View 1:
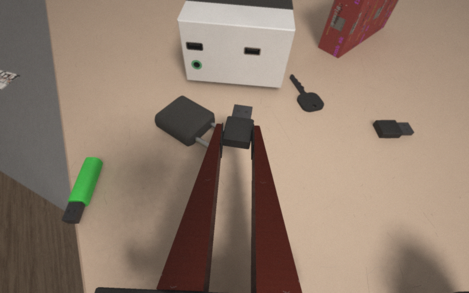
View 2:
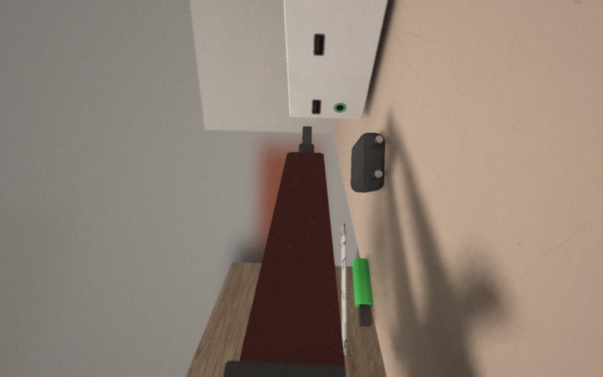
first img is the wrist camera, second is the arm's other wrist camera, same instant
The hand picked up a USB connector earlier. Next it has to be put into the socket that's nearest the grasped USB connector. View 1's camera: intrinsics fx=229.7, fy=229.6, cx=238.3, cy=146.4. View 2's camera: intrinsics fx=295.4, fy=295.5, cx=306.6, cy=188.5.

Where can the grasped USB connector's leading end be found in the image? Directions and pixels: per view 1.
(243, 107)
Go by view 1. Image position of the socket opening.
(252, 51)
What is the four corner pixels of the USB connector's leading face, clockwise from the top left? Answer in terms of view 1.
(234, 103), (252, 106), (252, 111), (234, 108)
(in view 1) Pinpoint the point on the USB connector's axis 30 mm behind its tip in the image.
(235, 143)
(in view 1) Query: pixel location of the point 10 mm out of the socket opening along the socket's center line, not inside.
(251, 58)
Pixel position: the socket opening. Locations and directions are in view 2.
(319, 45)
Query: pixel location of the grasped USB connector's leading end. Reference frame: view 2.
(307, 133)
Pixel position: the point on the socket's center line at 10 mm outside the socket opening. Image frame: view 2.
(318, 54)
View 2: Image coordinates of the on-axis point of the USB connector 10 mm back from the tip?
(306, 150)
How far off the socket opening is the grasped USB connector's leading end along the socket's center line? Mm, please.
73.4 mm
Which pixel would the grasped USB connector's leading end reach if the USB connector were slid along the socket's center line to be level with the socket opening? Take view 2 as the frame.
(311, 50)
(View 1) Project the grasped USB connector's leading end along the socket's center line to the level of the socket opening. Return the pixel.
(248, 45)
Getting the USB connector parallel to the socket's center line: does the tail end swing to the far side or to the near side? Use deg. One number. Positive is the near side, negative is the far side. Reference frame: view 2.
5
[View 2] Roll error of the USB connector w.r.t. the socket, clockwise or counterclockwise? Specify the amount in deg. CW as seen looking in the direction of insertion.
Counterclockwise, 1 degree
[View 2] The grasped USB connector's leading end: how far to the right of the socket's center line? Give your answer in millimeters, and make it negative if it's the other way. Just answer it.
-4.8
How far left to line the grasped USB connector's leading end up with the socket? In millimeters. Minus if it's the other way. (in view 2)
-4.8
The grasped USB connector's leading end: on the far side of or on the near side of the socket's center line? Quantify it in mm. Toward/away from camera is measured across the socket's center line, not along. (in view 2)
Far side, 3.5 mm
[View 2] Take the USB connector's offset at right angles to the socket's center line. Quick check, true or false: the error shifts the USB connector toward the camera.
False
